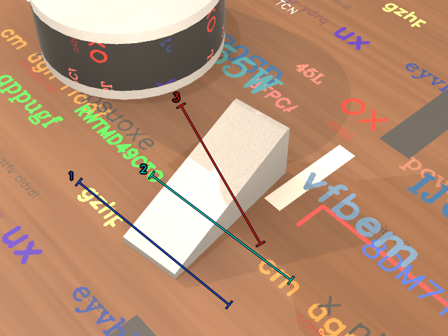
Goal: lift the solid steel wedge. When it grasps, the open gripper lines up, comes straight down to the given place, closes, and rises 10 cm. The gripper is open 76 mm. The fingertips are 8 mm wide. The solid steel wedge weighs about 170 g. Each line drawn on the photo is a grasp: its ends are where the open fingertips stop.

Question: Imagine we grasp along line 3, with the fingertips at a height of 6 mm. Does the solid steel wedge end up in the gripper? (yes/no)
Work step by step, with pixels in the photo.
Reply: Open fingertips: [181, 105] and [260, 243]
Way in: clear.
The fingers overlap it by 15 mm from their tips.
Width at the pads: 30 mm
Once gripped, the pads press on it about 15° from head-on.
Weight: about 170 g
Center of mass: [222, 178], 1 mm horizontally from the middle of where it's gripped
The pads can hold that.
Answer: yes
